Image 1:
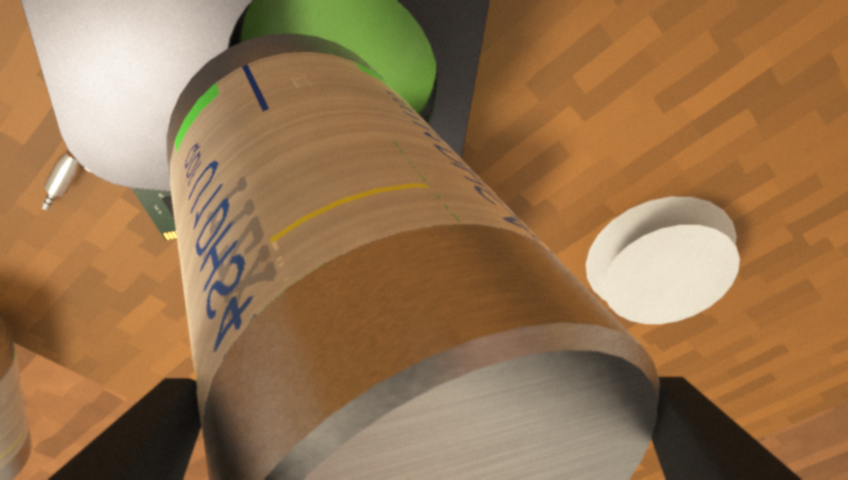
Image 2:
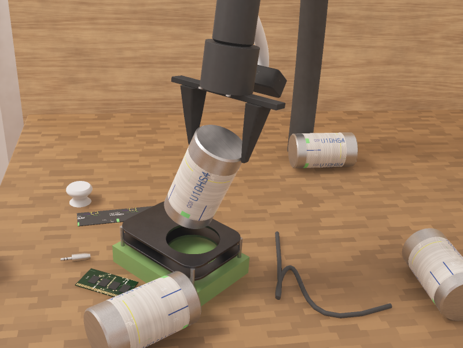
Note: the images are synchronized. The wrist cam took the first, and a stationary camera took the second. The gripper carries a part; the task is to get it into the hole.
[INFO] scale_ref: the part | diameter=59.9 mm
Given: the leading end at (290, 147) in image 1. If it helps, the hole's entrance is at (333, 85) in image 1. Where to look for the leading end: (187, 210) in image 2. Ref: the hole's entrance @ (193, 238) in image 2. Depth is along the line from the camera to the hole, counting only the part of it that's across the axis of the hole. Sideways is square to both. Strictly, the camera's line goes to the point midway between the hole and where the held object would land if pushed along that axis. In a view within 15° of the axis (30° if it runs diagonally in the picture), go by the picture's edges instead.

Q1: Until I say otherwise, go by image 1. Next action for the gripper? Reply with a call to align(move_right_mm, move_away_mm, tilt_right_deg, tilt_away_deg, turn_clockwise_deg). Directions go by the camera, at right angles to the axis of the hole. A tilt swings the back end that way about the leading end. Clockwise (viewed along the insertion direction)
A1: align(6.2, -4.4, -20, 10, 0)
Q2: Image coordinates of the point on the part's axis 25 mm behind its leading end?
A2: (313, 193)
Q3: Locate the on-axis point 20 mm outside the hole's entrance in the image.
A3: (325, 114)
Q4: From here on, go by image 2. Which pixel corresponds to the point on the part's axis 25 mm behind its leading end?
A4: (195, 196)
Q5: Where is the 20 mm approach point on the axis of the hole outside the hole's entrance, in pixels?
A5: (193, 224)
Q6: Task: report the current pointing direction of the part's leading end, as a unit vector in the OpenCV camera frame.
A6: [-0.38, 0.72, 0.58]
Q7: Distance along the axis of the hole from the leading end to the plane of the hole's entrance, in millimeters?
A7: 36 mm
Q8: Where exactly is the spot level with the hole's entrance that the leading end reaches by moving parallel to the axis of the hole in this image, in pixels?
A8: (187, 236)
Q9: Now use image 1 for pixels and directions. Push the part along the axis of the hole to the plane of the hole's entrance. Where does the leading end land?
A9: (310, 90)
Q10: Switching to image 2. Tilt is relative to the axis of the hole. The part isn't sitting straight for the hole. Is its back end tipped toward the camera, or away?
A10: Toward
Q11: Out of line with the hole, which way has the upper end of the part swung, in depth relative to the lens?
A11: Toward the lens
